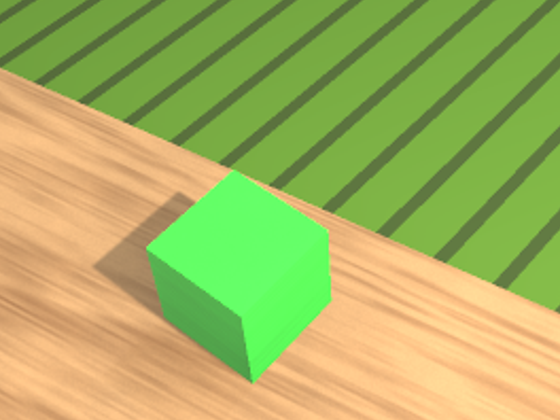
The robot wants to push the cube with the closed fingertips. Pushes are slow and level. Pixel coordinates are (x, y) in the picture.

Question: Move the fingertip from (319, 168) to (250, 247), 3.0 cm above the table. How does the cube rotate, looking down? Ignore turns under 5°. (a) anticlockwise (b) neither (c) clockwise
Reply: b
